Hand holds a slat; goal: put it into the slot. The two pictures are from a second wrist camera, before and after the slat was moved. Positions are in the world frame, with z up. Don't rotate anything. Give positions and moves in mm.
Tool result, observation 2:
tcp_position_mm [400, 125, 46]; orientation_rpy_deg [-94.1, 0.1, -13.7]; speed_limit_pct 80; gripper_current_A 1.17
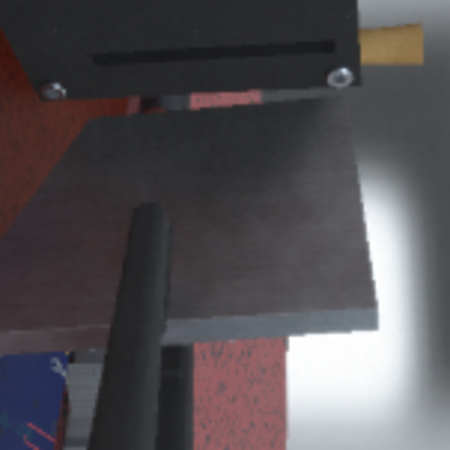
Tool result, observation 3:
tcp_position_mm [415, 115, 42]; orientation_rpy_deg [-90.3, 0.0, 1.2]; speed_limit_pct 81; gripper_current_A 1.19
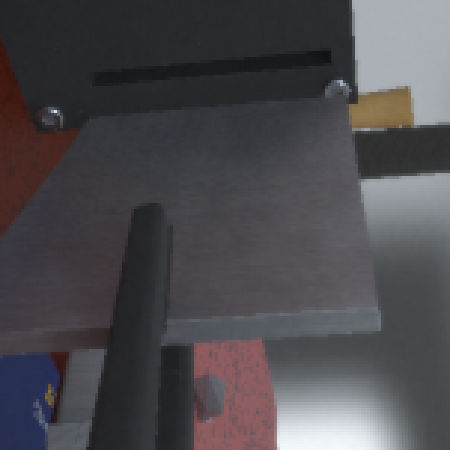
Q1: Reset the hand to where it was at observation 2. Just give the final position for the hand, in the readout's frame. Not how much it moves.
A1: [400, 125, 46]
